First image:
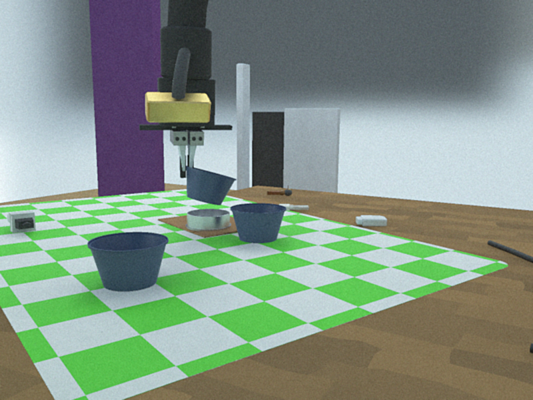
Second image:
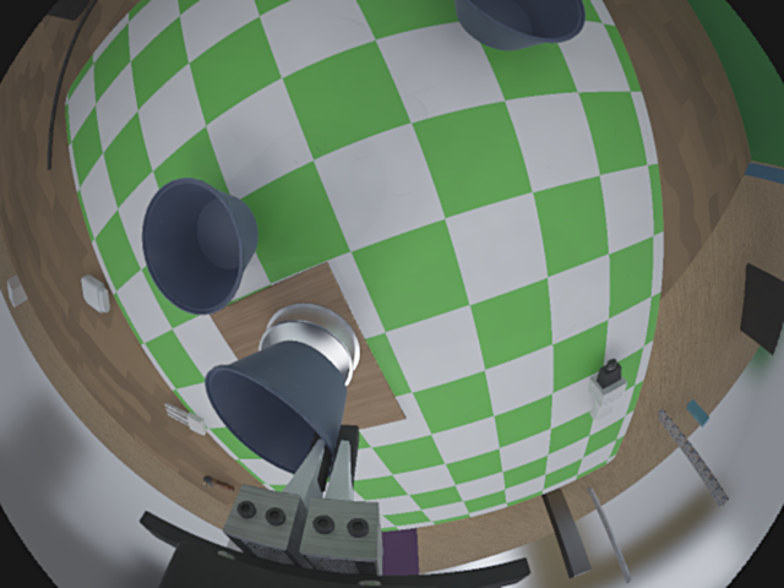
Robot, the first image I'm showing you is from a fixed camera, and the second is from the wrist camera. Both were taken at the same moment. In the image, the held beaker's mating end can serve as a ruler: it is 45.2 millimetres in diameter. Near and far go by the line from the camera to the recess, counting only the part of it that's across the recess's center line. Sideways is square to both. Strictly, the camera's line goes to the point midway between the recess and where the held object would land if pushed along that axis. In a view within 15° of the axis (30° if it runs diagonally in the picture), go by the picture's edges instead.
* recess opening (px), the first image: (208, 212)
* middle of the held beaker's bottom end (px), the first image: (203, 200)
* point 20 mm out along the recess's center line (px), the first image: (208, 197)
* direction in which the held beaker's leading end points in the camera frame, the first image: [-0.26, 0.96, 0.05]
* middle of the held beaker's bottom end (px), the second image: (306, 377)
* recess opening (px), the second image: (303, 363)
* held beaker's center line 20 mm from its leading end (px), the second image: (285, 404)
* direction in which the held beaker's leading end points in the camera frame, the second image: [0.27, -0.40, 0.88]
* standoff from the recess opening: 16.5 mm
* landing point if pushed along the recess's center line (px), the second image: (313, 358)
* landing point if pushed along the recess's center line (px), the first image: (204, 213)

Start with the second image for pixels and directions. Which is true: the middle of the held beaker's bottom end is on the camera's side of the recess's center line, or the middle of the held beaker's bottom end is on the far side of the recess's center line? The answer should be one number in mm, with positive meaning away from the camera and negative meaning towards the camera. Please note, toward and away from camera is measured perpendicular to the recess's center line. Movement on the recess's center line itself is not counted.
-6.4

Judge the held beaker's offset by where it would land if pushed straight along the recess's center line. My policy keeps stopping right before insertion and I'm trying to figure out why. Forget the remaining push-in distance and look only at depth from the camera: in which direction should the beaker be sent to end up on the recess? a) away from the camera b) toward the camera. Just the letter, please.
a

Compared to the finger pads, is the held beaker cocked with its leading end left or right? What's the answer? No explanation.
right

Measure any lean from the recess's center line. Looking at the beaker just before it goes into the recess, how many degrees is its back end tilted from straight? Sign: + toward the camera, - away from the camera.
-8°

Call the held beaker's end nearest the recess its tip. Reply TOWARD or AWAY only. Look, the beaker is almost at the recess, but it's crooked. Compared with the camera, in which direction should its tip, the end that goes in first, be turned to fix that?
AWAY

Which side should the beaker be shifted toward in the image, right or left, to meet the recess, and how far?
Left, 4.0 mm

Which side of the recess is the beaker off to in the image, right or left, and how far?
Right, 4.0 mm

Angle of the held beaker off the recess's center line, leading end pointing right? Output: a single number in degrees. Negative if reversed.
+13

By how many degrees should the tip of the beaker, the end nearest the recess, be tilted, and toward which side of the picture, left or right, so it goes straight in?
13° to the left
